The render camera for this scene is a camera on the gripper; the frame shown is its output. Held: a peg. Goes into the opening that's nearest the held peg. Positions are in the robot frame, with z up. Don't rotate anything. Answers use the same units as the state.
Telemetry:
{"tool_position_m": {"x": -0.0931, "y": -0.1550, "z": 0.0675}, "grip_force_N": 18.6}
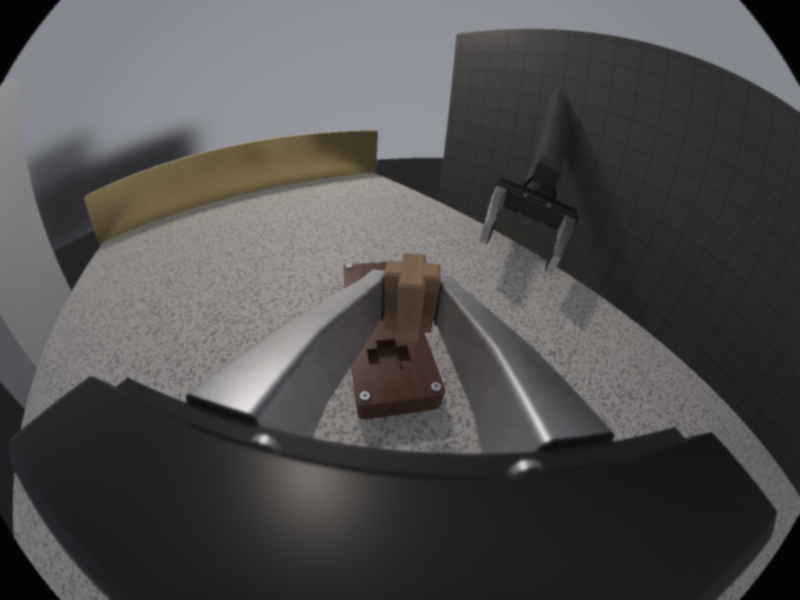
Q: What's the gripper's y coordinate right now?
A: -0.1550 m
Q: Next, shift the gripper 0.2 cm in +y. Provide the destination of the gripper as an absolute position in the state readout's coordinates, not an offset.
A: {"x": -0.0931, "y": -0.1530, "z": 0.0675}
